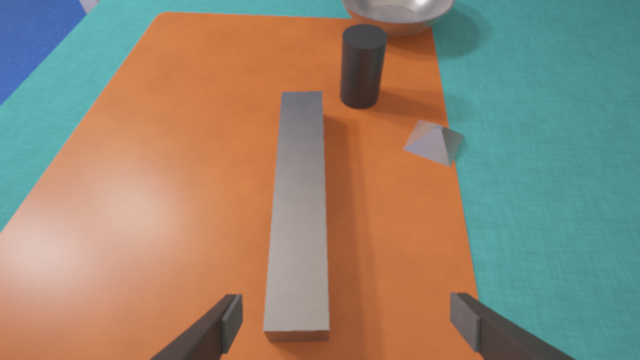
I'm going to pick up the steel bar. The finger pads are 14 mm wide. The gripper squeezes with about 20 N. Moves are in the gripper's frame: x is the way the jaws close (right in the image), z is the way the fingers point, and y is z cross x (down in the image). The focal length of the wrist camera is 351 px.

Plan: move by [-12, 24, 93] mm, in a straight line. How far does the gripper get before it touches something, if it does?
About 88 mm
